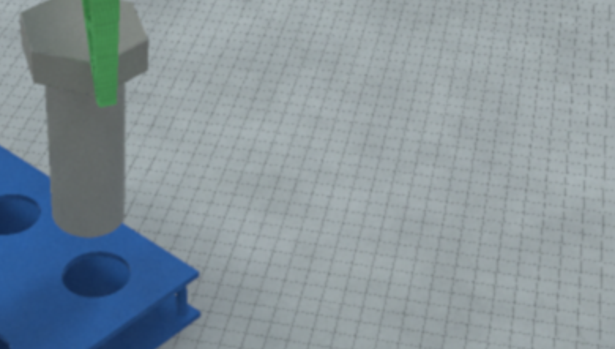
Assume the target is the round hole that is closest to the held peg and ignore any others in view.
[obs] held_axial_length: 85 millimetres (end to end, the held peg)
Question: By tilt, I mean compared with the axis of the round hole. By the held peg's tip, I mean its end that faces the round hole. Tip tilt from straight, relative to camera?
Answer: 3.5° away from the camera.
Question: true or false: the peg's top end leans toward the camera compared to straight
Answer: true
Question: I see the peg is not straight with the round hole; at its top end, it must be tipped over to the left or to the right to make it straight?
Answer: It must be tipped to the left.
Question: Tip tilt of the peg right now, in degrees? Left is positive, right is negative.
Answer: +4.0°
